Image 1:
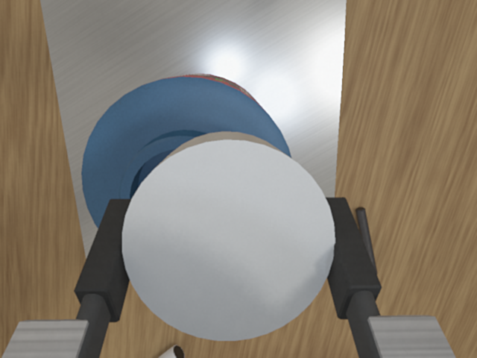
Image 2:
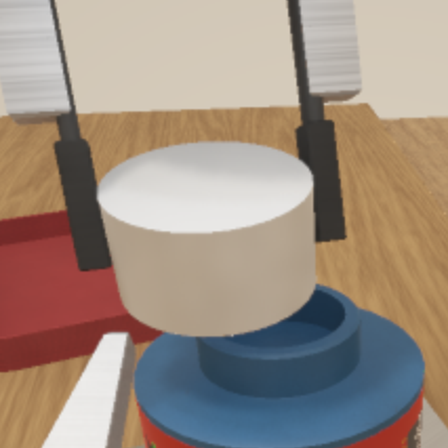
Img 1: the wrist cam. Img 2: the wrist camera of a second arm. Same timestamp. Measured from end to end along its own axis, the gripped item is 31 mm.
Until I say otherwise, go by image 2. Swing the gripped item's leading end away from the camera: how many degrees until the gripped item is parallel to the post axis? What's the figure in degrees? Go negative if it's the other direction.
-6

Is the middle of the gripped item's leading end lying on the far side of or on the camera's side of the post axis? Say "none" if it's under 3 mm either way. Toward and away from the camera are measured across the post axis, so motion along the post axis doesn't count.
camera's side

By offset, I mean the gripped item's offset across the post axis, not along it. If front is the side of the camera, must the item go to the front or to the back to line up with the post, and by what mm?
To the back, 3.9 mm.

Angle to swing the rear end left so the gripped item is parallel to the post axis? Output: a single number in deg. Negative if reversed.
0
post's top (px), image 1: (184, 201)
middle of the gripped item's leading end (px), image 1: (227, 212)
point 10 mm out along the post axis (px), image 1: (180, 211)
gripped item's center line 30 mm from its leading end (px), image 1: (229, 244)
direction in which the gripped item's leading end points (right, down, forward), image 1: [-0.04, -0.19, 0.98]
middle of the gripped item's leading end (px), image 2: (219, 281)
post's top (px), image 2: (277, 314)
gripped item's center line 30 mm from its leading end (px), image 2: (207, 185)
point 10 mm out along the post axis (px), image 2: (275, 285)
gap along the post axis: 14.2 mm
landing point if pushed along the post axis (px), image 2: (224, 323)
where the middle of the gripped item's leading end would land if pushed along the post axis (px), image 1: (227, 198)

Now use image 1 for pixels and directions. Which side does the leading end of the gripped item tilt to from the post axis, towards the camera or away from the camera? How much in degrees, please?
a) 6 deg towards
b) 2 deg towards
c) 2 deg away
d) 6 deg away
d

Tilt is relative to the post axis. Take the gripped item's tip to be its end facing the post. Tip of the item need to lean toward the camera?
Yes
